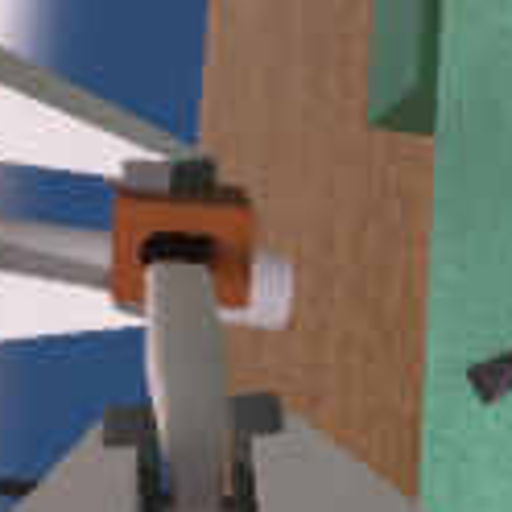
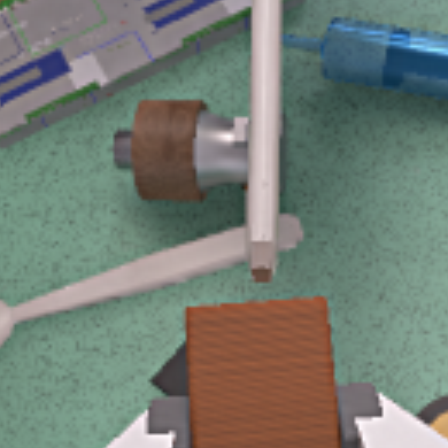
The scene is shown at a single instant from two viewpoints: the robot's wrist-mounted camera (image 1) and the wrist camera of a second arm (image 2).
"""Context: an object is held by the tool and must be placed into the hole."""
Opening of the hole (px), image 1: [182, 255]
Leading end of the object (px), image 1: [178, 270]
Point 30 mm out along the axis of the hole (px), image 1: [185, 284]
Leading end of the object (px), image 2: [261, 275]
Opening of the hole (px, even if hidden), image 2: [257, 328]
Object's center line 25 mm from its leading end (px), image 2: [264, 149]
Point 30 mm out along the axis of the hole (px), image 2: [246, 173]
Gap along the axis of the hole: 9.4 mm
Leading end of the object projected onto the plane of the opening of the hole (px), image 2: [265, 325]
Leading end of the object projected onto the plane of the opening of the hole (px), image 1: [177, 261]
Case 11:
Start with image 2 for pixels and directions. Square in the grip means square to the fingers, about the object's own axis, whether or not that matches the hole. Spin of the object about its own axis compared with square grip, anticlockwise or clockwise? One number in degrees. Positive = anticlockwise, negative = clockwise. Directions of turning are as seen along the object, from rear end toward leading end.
-8
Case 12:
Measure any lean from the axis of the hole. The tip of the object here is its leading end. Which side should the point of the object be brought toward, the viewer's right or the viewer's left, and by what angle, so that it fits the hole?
The viewer's right, 5°
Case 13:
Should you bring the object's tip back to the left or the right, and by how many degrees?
The right, 5°
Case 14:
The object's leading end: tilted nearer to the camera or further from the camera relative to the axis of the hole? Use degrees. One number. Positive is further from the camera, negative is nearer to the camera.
-1
